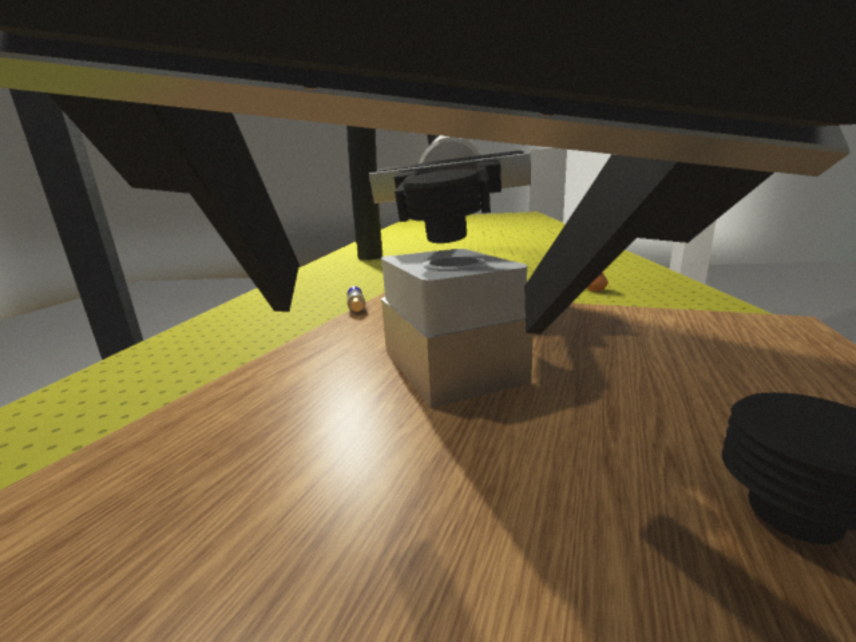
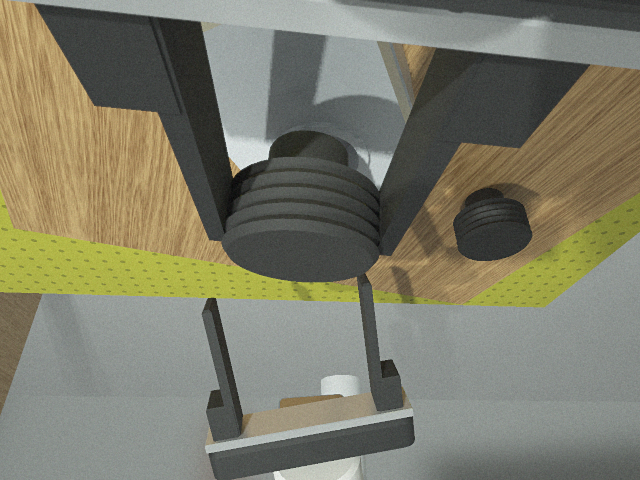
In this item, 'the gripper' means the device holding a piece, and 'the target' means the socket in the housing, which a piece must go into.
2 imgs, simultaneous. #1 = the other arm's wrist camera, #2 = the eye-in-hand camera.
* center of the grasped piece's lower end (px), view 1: (447, 237)
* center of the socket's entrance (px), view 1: (454, 261)
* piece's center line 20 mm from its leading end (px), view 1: (443, 206)
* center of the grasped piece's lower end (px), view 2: (309, 153)
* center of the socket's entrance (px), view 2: (319, 163)
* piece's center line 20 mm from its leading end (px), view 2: (304, 206)
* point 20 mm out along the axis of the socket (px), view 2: (319, 204)
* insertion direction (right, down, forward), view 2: [-0.01, -0.85, 0.52]
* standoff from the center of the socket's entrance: 12.6 mm
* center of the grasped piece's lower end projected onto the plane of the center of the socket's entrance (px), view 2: (309, 126)
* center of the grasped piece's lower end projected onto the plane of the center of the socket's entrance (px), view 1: (447, 257)
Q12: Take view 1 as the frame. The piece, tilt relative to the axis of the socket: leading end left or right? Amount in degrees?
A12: 4° right
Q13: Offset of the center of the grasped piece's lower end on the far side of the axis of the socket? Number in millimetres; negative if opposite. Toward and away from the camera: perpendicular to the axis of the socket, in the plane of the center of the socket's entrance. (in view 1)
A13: 18.6
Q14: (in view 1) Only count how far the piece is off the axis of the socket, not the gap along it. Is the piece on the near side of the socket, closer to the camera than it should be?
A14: No
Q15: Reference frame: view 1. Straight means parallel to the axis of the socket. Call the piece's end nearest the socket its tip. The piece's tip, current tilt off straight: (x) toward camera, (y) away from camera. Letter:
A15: y
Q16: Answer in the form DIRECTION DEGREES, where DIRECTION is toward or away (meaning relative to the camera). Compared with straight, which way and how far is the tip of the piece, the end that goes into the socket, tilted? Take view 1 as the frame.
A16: away 9
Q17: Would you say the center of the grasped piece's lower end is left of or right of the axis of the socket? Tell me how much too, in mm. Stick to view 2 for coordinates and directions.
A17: 3.7 mm left
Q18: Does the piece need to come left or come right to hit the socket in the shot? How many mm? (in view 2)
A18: Right, 3.7 mm
